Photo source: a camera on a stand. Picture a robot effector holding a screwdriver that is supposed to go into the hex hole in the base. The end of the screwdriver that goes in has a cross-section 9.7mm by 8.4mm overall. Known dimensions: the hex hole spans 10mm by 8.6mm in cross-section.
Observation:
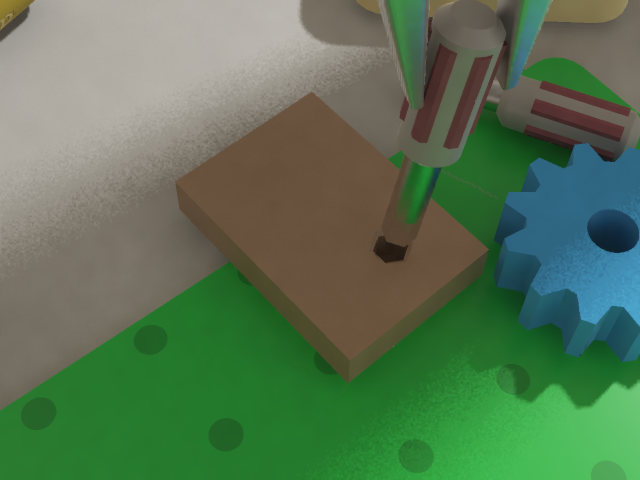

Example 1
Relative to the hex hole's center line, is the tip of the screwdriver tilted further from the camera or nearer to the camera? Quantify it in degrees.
Nearer, 9°
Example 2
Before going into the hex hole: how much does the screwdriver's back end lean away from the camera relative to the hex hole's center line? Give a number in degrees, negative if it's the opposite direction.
9
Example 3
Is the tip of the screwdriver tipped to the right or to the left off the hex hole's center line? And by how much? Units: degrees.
Left, 7°
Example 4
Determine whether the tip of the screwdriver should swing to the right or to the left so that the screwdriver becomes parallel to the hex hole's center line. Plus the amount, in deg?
Right, 7°
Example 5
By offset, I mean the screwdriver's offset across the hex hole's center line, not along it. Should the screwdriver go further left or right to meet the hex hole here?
left
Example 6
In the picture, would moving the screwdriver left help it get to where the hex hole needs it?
Yes
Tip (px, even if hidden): (398, 234)
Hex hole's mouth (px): (390, 246)
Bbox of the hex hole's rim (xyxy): [373, 231, 408, 260]
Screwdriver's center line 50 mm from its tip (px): (445, 95)
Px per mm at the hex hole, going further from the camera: 3.1
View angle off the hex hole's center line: 32°
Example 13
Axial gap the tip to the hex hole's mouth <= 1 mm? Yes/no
No
